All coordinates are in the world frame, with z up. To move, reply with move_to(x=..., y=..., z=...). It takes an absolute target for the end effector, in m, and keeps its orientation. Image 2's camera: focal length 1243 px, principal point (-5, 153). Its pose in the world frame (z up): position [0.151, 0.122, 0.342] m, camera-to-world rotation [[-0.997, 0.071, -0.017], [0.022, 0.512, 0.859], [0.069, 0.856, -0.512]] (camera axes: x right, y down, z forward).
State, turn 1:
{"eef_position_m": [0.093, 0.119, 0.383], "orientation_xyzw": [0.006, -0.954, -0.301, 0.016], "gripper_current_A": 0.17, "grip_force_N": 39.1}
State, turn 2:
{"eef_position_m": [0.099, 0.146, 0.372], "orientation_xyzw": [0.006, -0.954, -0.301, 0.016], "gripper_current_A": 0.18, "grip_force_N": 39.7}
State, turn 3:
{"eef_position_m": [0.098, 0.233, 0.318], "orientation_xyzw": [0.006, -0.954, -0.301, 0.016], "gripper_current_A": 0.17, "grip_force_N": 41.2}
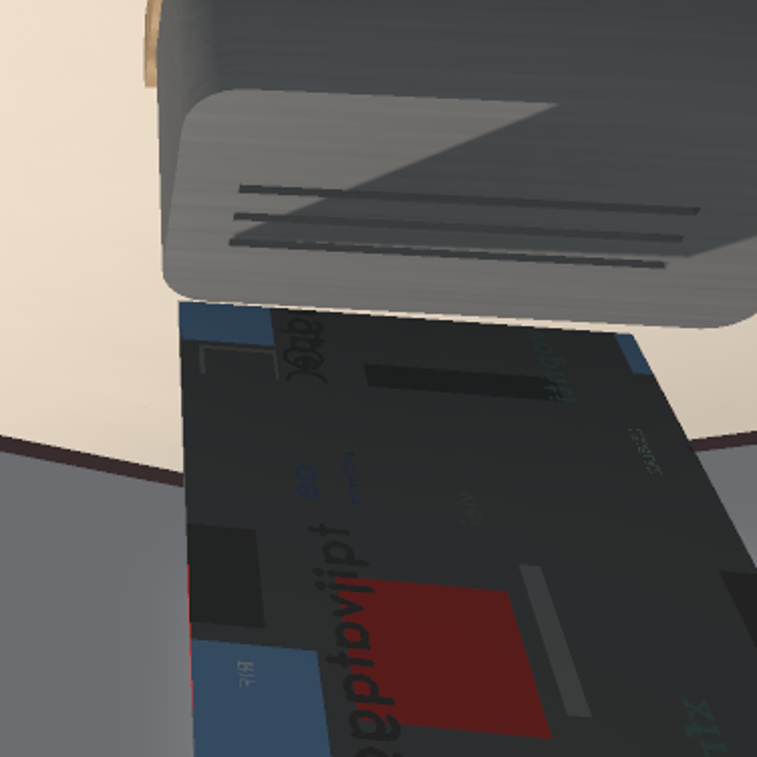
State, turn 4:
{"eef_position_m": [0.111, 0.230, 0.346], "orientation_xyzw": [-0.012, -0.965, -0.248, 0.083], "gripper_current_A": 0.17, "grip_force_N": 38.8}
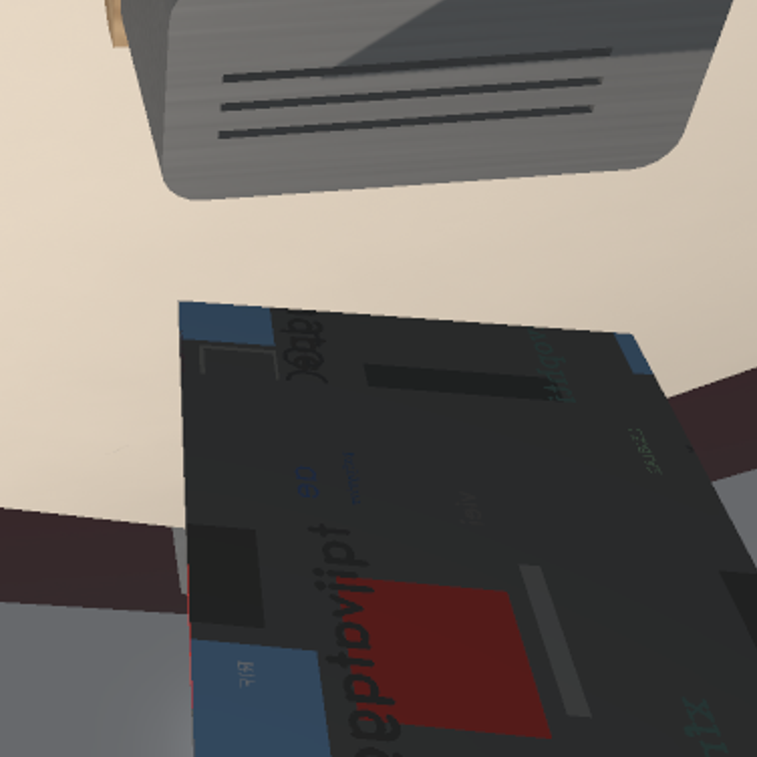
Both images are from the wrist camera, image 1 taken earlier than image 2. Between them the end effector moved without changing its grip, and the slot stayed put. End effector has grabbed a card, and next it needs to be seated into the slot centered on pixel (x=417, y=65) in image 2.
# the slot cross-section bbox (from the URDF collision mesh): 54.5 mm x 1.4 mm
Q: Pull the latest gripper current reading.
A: 0.17 A

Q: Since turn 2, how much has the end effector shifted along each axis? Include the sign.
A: [0.012, 0.084, -0.026]

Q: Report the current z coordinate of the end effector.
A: 0.346

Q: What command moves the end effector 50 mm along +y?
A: move_to(x=0.111, y=0.280, z=0.346)

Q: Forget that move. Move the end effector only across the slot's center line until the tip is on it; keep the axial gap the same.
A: move_to(x=0.099, y=0.219, z=0.342)
